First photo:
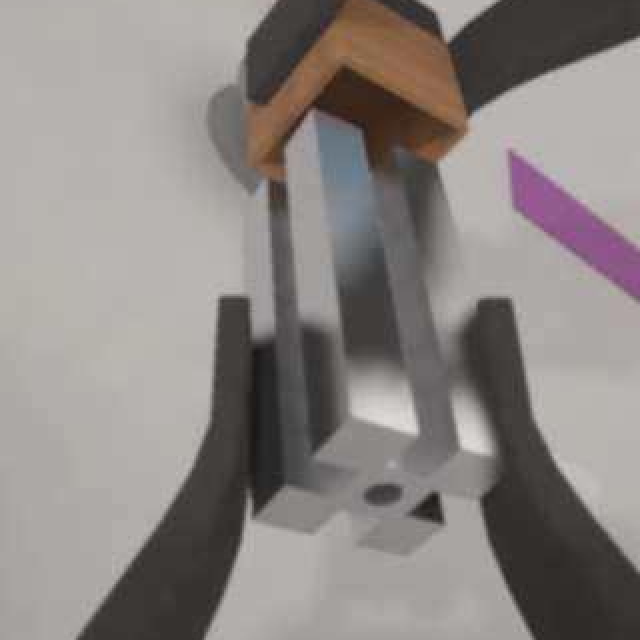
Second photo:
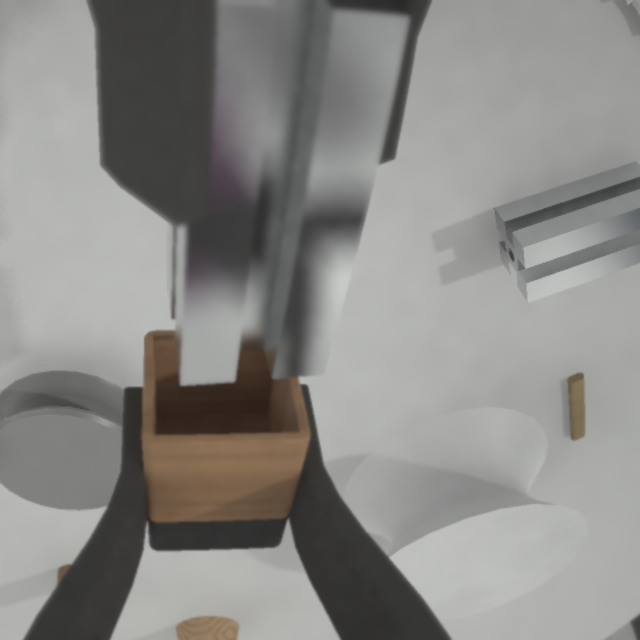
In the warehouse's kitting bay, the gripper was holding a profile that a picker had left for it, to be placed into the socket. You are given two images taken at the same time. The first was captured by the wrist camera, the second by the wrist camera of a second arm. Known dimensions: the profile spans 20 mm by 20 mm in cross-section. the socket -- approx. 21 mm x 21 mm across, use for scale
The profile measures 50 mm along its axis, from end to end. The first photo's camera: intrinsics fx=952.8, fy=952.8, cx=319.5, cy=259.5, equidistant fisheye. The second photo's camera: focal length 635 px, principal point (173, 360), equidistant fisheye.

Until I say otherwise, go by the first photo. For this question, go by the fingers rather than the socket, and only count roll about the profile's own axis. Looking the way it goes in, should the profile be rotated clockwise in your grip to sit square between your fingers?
No
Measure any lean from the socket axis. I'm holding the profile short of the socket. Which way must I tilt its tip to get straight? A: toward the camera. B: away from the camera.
A
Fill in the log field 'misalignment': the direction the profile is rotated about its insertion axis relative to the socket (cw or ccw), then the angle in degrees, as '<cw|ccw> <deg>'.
ccw 5
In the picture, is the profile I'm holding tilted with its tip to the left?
Yes
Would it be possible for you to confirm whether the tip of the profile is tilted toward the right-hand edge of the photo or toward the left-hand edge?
It is tilted toward the left-hand edge.
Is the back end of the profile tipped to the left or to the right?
right
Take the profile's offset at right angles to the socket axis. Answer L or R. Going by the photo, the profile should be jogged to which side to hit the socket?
R
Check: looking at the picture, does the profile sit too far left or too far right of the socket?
Too far left
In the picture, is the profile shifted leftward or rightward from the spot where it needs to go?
It's shifted leftward.
